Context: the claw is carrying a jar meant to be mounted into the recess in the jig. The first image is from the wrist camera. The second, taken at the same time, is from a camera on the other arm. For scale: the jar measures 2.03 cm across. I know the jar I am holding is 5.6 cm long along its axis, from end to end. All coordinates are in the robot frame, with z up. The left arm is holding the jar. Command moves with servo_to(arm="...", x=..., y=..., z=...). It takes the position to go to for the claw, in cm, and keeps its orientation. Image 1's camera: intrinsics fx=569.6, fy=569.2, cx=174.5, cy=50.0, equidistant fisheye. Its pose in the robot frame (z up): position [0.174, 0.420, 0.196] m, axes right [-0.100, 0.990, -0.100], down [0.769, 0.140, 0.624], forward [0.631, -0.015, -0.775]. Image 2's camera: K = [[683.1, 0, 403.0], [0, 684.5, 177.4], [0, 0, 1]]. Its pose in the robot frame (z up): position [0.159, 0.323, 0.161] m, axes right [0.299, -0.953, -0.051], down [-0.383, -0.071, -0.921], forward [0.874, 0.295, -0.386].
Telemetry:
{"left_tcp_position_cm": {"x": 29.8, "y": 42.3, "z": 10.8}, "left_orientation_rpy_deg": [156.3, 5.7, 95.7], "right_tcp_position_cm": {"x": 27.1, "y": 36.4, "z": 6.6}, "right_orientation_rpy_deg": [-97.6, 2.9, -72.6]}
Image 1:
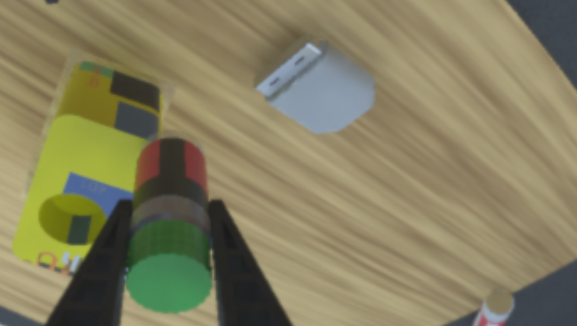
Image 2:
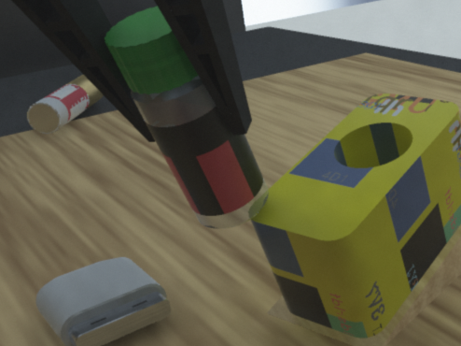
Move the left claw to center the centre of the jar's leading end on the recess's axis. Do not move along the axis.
servo_to(arm="left", x=32.9, y=39.4, z=11.8)
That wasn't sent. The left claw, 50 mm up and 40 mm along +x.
servo_to(arm="left", x=33.8, y=42.3, z=15.8)
